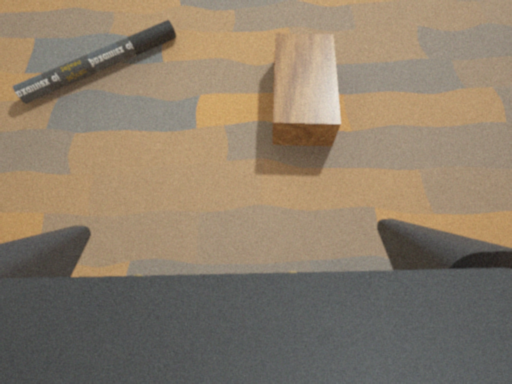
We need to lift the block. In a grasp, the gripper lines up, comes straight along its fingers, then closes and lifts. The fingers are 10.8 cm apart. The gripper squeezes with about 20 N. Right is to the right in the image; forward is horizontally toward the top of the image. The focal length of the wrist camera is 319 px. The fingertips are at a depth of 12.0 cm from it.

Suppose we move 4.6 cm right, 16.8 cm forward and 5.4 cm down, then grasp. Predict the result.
The fingers miss it, and close on air.

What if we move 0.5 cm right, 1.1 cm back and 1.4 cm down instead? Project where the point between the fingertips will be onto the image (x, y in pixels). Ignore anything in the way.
(246, 266)

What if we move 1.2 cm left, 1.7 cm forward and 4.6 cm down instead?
(219, 224)
